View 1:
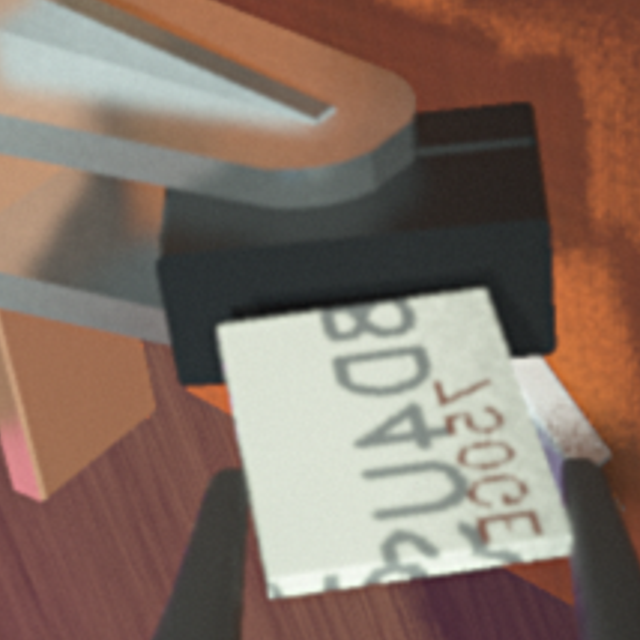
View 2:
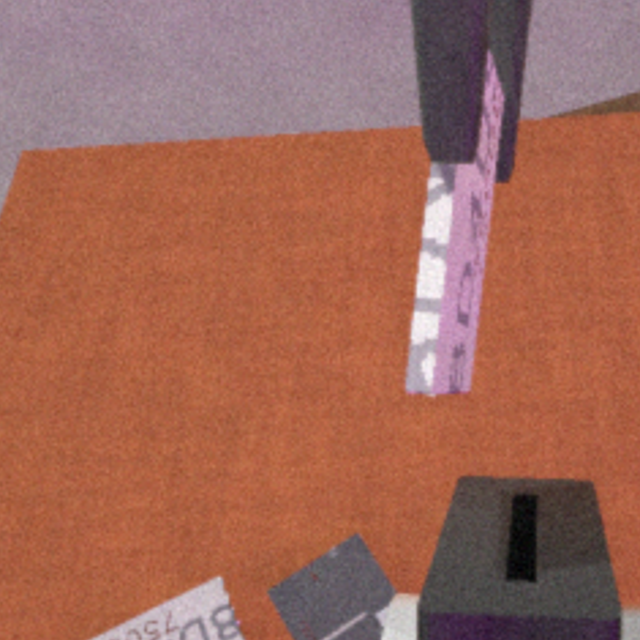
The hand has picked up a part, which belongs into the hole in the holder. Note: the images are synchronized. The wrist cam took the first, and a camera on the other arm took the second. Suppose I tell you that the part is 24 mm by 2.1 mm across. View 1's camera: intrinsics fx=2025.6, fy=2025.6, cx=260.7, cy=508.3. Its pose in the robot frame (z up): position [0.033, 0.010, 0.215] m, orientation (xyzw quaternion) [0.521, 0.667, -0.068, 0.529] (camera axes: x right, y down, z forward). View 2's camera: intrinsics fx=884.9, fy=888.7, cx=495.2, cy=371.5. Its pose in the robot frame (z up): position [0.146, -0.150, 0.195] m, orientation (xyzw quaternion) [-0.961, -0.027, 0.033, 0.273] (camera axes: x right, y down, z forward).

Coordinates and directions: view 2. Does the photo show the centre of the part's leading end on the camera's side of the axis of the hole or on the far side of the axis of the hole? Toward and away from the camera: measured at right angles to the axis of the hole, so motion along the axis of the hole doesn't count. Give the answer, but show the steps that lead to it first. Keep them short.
View 2: leading end at (441, 392), hole at (523, 531)
View 1: leading end at (351, 315), hole at (358, 306)
Let g be the gap along the axis, d the offset away from view 2's camera, and s the offset to the right in view 2
s ≈ -8.0 mm
In view 2 it looks 12.6 mm out along the axis: 0.94 g + 0.33 d + 0.02 s = 12.6
In view 1 it looks -0.6 mm across the axis (right is positive): 0.99 d + 0.16 s = -0.6
Solving: g = 13.3 mm, d = 0.7 mm
Answer: far side
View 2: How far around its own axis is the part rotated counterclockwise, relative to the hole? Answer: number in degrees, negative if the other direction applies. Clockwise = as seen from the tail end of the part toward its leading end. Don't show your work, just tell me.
-4
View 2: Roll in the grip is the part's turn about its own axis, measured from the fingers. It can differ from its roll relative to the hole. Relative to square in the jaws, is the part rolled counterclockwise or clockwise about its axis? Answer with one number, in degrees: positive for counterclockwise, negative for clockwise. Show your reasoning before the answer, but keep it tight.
Across its leading end, its midline runs from (430, 391) to (452, 393)
Square in the fingers, that would run from (430, 391) to (452, 393)
So it's rolled about 0°
Answer: 0
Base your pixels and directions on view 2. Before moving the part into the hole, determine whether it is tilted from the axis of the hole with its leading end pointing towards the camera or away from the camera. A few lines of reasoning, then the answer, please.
If it were straight, the part would be seen about 80° from end-on
It's seen about 88° from end-on
Its tail end leans 88 - 80 = 8° away from the camera, so its leading end points towards the camera
Answer: towards
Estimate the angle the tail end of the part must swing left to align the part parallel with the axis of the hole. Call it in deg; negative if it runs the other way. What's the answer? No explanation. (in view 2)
6
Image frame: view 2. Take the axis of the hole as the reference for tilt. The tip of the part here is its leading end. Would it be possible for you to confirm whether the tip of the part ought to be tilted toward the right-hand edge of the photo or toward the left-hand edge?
It ought to be tilted toward the right-hand edge.
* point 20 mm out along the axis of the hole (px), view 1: (358, 433)
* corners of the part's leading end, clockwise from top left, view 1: (217, 324), (484, 287), (483, 306), (219, 343)
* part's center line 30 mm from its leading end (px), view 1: (417, 550)
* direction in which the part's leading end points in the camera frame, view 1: [-0.14, -0.68, 0.72]
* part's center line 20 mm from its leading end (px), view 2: (466, 181)
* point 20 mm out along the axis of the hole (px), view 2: (528, 323)
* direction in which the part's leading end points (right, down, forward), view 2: [-0.12, 0.99, 0.00]
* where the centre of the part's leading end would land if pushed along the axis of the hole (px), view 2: (440, 527)
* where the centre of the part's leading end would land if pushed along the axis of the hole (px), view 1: (351, 235)
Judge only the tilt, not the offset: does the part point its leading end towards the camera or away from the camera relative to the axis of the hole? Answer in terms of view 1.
towards
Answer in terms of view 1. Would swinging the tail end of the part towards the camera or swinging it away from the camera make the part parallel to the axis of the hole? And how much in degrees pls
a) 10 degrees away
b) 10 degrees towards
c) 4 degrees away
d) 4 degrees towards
d
